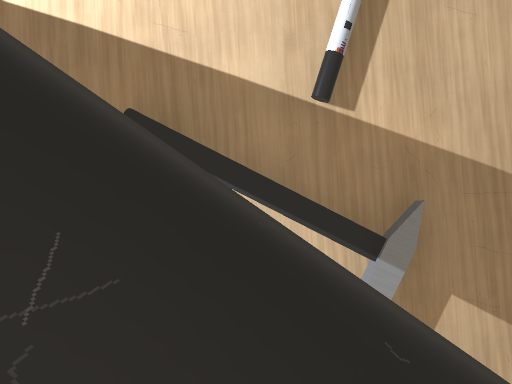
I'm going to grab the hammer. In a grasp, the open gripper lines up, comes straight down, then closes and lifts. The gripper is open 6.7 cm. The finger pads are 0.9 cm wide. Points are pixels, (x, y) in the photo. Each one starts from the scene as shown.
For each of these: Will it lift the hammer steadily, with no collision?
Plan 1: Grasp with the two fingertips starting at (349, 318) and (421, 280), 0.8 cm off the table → No.
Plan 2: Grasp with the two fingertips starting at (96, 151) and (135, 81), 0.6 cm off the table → No.
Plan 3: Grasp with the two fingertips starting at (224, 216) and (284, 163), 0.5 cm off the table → No.
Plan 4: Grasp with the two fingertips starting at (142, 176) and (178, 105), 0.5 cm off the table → No.
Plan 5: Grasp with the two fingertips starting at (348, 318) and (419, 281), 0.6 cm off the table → No.
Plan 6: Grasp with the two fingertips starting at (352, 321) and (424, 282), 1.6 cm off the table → No.
